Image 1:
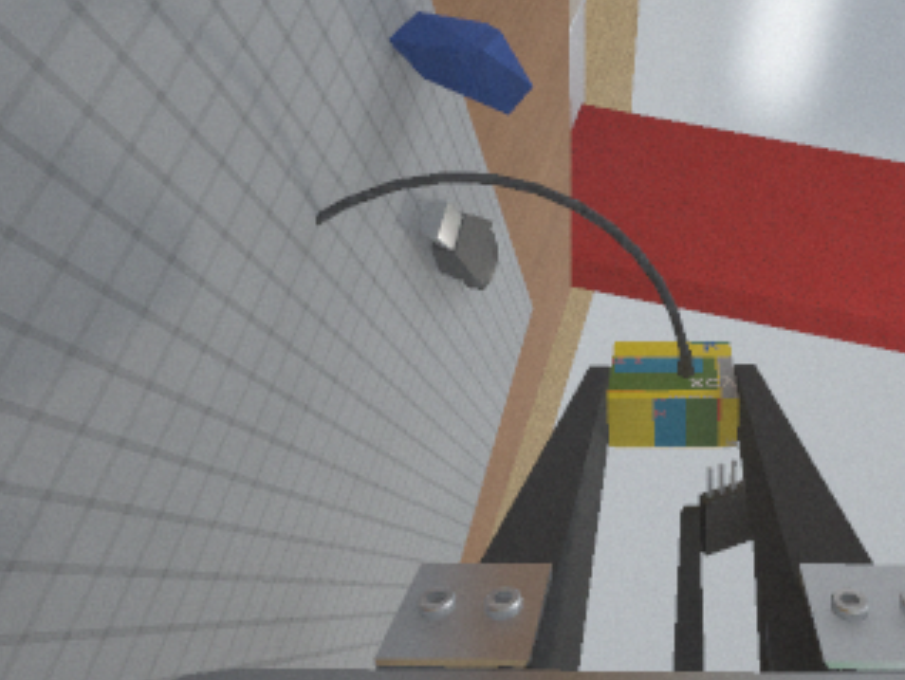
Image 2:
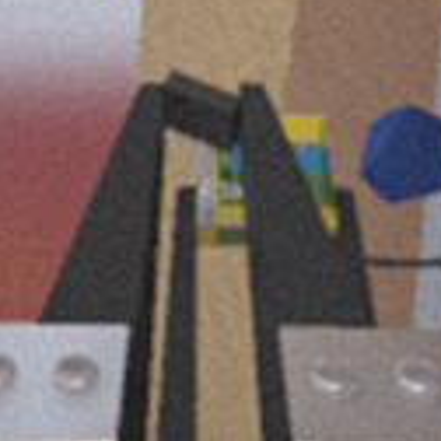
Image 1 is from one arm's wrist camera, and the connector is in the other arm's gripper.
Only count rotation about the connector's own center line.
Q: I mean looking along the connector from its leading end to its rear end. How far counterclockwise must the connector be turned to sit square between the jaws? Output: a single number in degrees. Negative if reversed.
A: -24.4

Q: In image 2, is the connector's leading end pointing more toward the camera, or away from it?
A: Away
